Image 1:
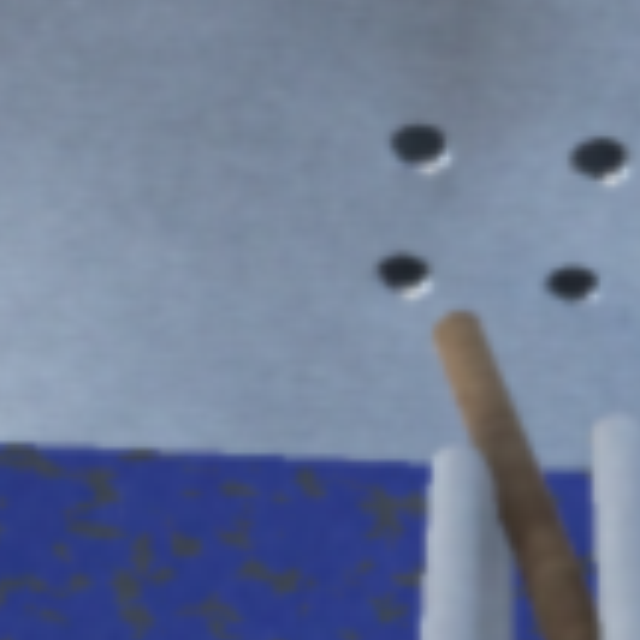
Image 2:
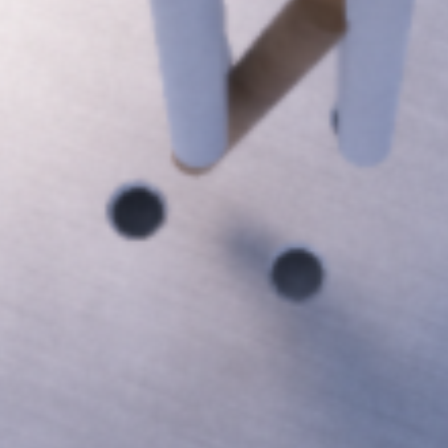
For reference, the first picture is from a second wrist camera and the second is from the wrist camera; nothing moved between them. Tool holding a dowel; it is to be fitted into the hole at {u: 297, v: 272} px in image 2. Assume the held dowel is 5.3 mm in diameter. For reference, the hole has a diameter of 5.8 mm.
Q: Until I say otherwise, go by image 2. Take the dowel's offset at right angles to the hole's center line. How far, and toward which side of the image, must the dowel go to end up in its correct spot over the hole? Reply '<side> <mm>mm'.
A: right 10.8mm
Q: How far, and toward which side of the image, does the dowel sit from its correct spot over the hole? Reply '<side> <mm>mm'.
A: left 10.8mm
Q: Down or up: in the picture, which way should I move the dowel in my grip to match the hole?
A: down
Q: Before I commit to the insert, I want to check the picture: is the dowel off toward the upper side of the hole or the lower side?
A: It's off toward the upper side in the picture.
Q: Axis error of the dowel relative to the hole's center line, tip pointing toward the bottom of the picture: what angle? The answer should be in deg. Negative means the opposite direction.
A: 0
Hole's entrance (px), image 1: [572, 287]
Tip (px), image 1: [456, 329]
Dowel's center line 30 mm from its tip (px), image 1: [546, 561]
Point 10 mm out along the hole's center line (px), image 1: [578, 357]
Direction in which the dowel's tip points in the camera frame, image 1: [-0.32, -0.54, 0.78]
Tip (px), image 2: [194, 151]
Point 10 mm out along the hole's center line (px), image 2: [298, 254]
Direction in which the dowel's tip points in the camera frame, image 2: [-0.28, 0.09, 0.96]
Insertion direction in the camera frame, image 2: [0.00, 0.11, 0.99]
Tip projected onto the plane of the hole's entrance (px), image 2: [200, 181]
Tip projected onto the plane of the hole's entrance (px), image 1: [455, 244]
